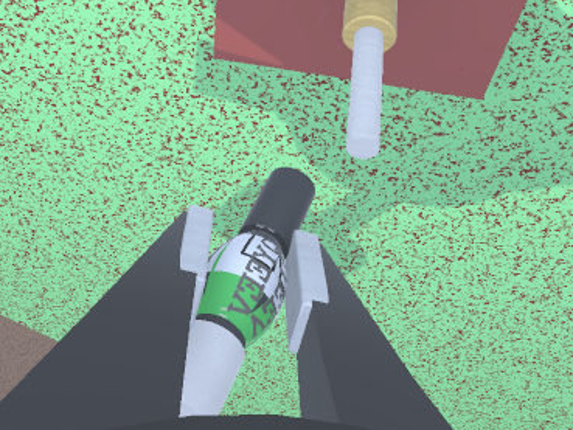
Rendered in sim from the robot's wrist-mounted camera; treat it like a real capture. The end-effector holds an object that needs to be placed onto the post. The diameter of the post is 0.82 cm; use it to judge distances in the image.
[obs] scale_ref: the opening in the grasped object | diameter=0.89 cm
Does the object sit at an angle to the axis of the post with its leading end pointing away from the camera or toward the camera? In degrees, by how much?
away, 11 degrees
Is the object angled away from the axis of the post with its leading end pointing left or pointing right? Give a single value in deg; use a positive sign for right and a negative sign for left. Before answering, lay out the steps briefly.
Leading end at (292, 185)
50 mm back along its center line: (214, 340)
If it were straight, that would be at (267, 375)
The difference has a component of 53.3 px left
At about 4.71 px/mm, that's 53.3 / 4.71 = 11.3 mm
Its tail end leans asin(11.3 / 50) = 13° that way, so its leading end points right
So: 13
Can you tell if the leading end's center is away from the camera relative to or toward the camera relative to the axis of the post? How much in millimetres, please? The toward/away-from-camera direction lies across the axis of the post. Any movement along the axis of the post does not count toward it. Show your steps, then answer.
Leading end at (292, 185), post at (362, 148)
Gap along the axis ≈ 4.5 mm
Pushed straight on, it lands at (293, 171)
Its miss has a component of 29.9 px away from the camera
Scale that way ≈ 2.39 px/mm
Offset = 29.9 / 2.39 = 12.5 mm
So: away, 12.5 mm
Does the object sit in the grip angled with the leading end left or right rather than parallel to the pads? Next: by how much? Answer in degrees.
right, 15 degrees
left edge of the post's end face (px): (346, 147)
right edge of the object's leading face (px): (315, 192)
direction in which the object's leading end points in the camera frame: [0.35, -0.55, 0.75]
